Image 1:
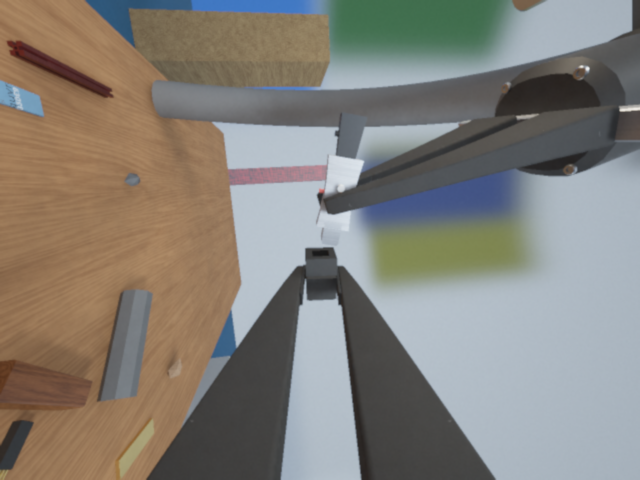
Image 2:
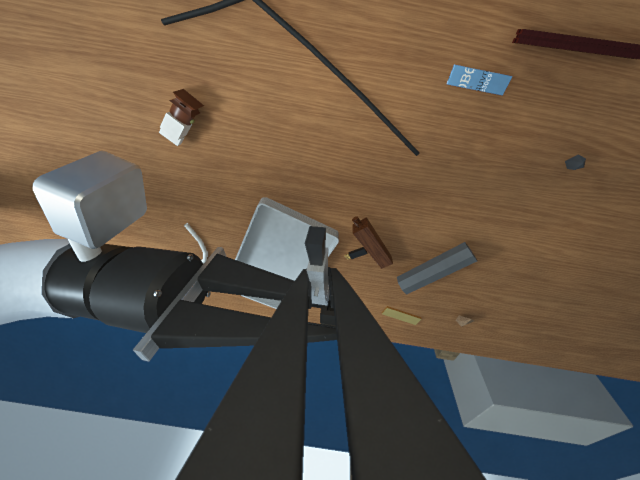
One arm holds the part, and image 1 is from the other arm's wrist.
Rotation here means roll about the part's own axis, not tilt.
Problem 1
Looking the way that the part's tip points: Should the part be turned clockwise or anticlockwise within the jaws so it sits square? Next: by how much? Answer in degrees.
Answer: anticlockwise, 12 degrees
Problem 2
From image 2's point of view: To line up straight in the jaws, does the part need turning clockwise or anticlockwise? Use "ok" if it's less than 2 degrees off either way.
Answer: anticlockwise
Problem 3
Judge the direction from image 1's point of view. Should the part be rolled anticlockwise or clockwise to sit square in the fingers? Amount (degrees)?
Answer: anticlockwise, 12 degrees
